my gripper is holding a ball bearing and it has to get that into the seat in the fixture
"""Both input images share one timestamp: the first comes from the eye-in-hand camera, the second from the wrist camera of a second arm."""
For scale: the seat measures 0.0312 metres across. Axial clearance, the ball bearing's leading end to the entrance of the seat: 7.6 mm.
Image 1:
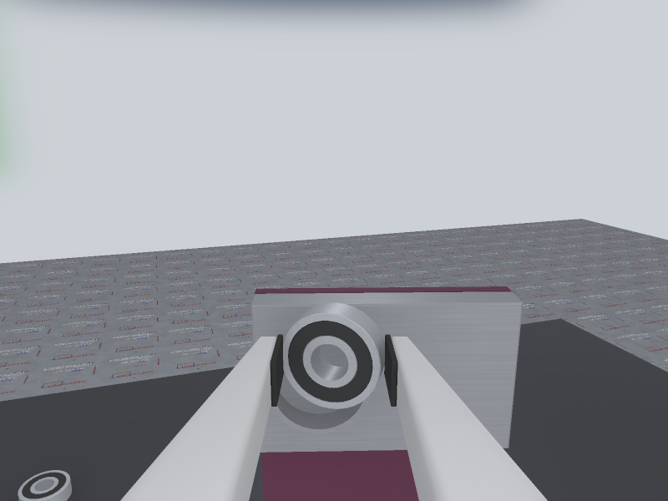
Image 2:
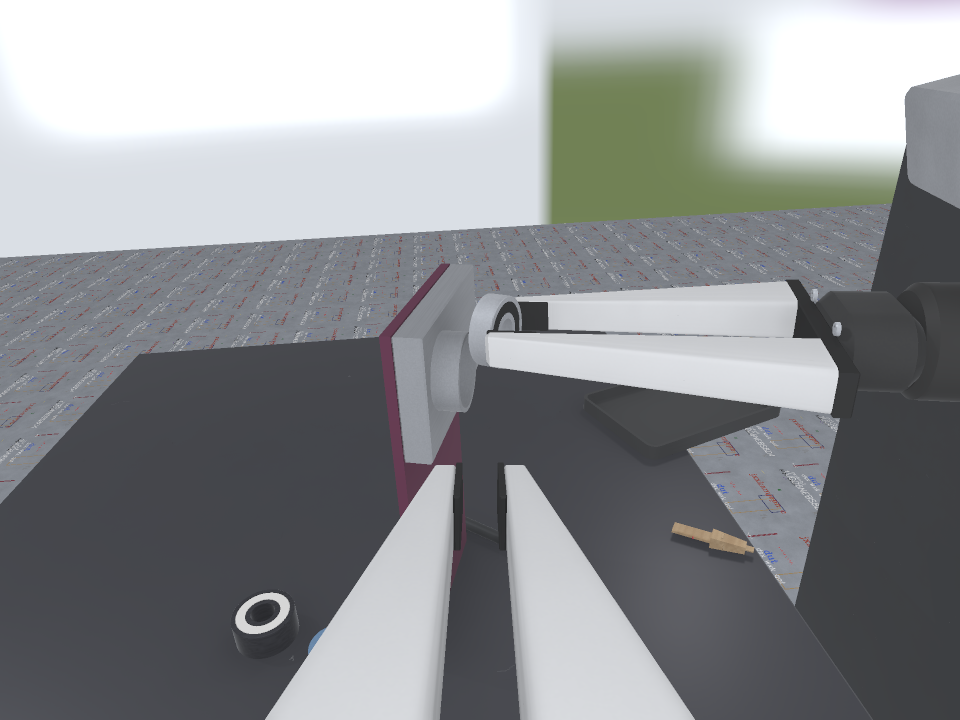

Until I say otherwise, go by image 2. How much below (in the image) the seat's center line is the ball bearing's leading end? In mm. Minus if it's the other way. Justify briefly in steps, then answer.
Leading end at [486, 329], seat at [467, 371]
Gap along the axis ≈ 7.6 mm
Pushed straight in, it lands at [468, 328]
Its miss has a component of 43.4 px up in the image
Scale that way ≈ 2.33 px/mm
Offset = 43.4 / 2.33 = 18.6 mm
Final answer: -18.6

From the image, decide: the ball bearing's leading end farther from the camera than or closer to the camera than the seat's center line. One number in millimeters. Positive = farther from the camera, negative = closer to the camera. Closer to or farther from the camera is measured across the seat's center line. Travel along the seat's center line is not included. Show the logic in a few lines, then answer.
Image 2: leading end at [486, 329], seat at [467, 371]
Image 1: leading end at [337, 349], seat at [319, 388]
Let g be the gap along the axis, d the offset away from image 2's camera, and s the offset downward in image 2
s ≈ -18.6 mm
In image 2 it looks 6.8 mm out along the axis: 0.98 g + 0.22 d + 0.01 s = 6.8
In image 1 it looks 5.7 mm across the axis (right is positive): 0.91 d - 0.42 s = 5.7
Solving: g = 7.6 mm, d = -2.3 mm
Final answer: -2.3

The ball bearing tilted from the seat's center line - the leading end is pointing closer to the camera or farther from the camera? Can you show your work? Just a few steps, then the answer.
If it were straight, the ball bearing would be seen about 79° from end-on
It's seen about 63° from end-on
Its back end leans 79 - 63 = 16° closer to the camera, so its leading end points farther from the camera
Final answer: Farther

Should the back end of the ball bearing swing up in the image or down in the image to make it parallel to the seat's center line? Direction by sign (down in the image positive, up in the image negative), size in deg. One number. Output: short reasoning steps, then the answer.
Leading end at [486, 329]
10 mm back along its center line: [507, 332]
If it were straight, that would be at [509, 330]
The difference has a component of 2.5 px down in the image
At about 2.38 px/mm, that's 2.5 / 2.38 = 1.1 mm
Its back end leans asin(1.1 / 10) = 6° that way, so its leading end points up in the image
Final answer: -6
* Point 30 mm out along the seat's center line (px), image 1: [319, 443]
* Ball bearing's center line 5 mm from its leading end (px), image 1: [333, 355]
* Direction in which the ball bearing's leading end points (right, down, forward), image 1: [0.26, -0.23, 0.94]
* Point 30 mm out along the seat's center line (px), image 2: [537, 376]
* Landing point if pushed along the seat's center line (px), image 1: [336, 339]
